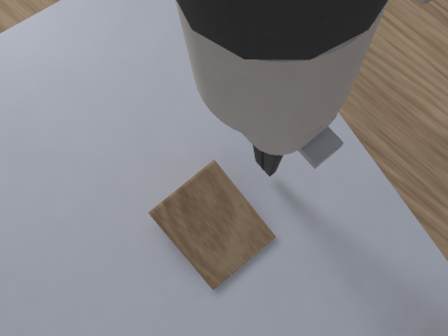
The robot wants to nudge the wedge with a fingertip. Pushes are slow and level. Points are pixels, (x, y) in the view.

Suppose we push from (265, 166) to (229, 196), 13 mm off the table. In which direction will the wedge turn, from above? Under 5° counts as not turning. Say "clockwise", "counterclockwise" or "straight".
straight
